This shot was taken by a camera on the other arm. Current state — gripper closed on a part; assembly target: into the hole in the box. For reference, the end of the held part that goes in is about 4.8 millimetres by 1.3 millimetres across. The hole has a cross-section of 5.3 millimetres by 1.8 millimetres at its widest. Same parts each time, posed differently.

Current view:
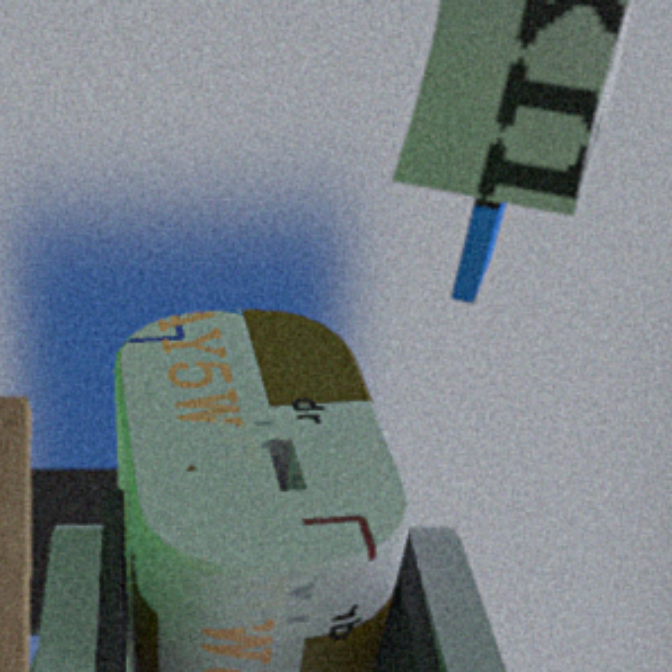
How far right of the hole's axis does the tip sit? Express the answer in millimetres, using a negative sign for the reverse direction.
+9
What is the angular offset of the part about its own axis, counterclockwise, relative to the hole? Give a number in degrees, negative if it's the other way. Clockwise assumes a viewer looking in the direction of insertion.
-28
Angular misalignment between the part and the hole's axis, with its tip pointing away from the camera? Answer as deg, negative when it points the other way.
+3
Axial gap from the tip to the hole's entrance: 14 mm

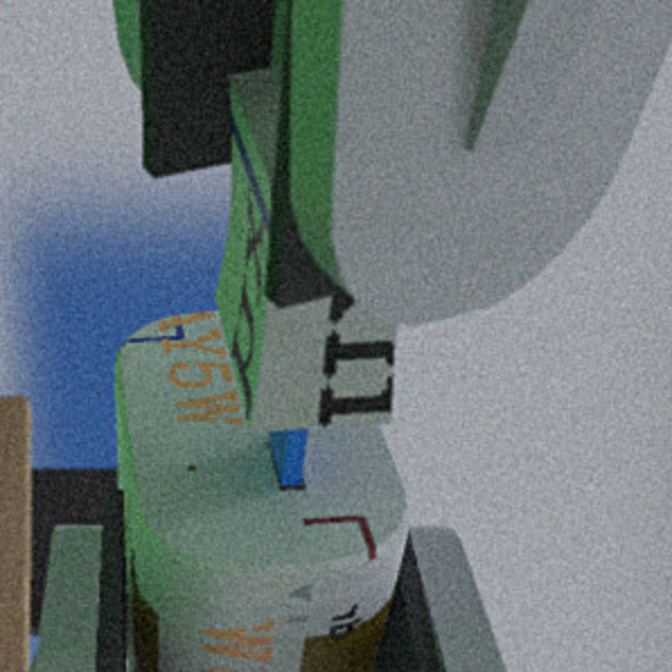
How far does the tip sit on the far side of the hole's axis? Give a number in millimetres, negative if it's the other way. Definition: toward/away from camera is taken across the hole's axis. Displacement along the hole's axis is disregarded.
0
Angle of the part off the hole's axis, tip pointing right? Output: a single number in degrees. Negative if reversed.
0
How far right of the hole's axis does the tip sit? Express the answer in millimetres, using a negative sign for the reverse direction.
0
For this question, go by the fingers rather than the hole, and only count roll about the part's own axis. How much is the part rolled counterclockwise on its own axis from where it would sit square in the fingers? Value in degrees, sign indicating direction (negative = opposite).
-18
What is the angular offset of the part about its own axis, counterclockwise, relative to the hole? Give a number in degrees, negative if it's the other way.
0
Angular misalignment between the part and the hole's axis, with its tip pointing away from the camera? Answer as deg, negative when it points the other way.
0
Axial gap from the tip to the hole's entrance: 0 mm
